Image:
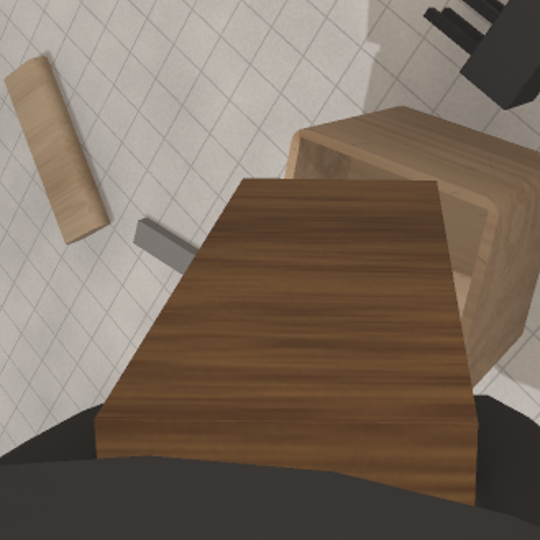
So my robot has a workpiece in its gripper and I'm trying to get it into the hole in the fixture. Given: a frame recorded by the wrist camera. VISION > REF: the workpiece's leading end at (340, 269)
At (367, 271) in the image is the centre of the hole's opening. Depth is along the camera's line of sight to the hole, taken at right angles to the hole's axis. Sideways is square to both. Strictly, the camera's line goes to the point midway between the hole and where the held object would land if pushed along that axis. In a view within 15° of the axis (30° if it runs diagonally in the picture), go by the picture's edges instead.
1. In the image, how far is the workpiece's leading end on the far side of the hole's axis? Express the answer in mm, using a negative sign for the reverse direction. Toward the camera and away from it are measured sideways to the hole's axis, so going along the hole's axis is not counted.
-2.6

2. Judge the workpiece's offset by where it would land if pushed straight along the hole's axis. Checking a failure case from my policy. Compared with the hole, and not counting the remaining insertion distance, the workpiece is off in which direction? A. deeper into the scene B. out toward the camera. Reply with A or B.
B

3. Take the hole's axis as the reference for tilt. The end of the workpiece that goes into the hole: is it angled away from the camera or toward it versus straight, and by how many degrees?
Away from the camera, 22°

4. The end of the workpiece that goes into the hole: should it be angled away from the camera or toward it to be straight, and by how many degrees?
Toward the camera, 22°

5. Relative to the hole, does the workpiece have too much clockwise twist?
No.

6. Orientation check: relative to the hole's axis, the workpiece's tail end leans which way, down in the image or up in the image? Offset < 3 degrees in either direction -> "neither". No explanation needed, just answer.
Down

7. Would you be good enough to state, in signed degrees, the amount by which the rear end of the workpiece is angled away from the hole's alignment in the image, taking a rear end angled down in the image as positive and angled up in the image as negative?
+20°

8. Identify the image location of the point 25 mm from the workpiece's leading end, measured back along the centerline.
(328, 343)

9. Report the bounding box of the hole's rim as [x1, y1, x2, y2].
[265, 137, 488, 413]

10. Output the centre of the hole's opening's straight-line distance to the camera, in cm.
15.1 cm

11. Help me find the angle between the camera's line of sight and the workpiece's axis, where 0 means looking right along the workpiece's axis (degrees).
25 degrees

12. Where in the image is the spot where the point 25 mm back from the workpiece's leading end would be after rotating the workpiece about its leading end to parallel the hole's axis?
(248, 319)

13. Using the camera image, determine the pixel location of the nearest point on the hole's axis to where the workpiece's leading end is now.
(336, 288)

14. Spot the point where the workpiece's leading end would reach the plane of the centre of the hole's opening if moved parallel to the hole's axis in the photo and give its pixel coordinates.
(370, 253)
